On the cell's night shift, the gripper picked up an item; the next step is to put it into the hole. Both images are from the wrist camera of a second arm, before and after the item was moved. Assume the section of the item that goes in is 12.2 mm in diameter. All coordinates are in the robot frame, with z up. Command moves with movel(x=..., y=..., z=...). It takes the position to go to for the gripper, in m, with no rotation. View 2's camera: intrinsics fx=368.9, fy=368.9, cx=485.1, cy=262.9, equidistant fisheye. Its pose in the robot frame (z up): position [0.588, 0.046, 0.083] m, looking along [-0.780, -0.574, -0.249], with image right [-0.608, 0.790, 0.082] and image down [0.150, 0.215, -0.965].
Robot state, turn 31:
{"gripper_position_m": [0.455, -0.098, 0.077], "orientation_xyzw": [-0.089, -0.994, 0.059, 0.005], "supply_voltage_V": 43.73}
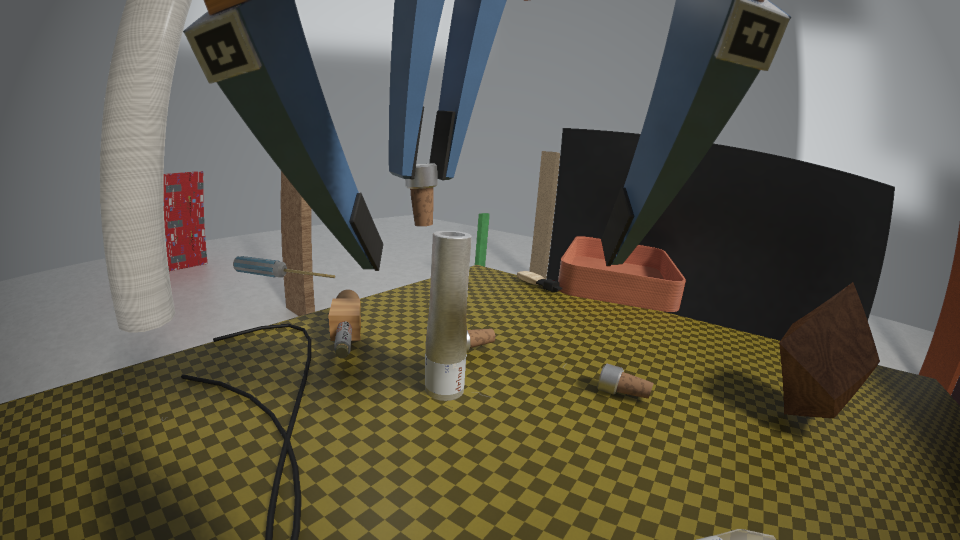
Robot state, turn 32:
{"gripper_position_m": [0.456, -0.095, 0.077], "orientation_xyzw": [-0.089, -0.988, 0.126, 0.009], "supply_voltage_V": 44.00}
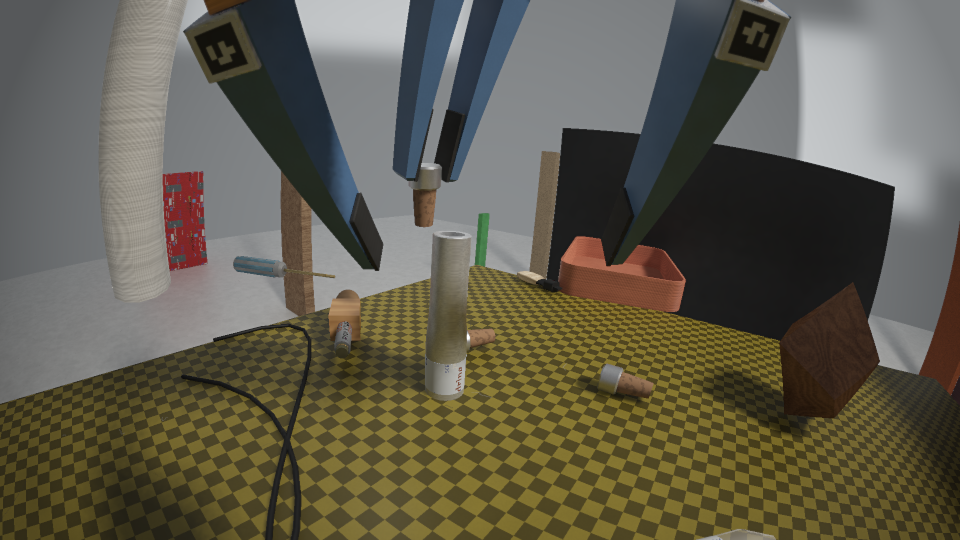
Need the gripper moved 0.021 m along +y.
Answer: movel(x=0.456, y=-0.074, z=0.077)
